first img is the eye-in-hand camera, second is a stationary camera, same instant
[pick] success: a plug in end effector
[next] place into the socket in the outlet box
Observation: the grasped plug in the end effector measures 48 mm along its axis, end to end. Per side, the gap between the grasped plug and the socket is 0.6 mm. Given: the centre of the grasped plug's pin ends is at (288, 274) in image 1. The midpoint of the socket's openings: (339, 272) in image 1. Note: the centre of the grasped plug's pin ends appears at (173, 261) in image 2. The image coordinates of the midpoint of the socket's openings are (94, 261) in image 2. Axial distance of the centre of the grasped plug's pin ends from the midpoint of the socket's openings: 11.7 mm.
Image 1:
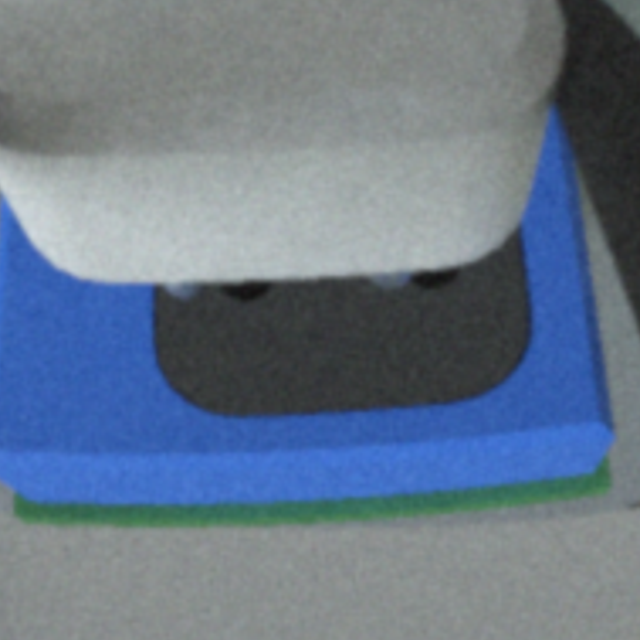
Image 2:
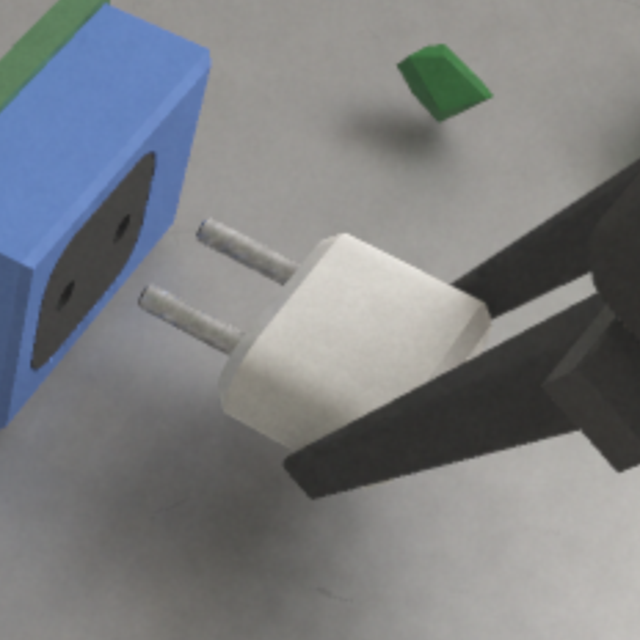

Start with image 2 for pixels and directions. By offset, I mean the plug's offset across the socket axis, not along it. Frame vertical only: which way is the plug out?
Toward the top
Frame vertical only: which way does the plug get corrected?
Toward the bottom
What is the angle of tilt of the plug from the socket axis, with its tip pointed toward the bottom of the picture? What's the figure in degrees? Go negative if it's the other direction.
-2
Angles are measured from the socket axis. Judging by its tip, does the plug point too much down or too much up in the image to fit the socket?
up
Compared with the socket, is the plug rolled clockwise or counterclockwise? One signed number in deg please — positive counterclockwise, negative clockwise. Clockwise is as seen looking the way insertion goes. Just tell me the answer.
0
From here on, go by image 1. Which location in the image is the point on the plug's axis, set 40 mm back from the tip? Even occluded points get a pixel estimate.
(255, 81)
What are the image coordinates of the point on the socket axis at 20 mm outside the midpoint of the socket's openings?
(327, 201)
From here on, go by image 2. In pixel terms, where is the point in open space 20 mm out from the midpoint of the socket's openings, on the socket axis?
(202, 315)
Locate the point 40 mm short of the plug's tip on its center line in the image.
(396, 378)
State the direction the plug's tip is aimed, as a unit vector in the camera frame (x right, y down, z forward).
[-0.80, -0.46, 0.38]
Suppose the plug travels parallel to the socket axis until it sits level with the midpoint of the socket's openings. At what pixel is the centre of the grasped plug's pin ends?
(110, 230)
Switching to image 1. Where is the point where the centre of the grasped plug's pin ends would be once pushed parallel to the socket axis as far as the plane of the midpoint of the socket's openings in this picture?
(298, 310)
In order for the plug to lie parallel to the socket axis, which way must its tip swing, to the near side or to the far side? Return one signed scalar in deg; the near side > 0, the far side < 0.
0
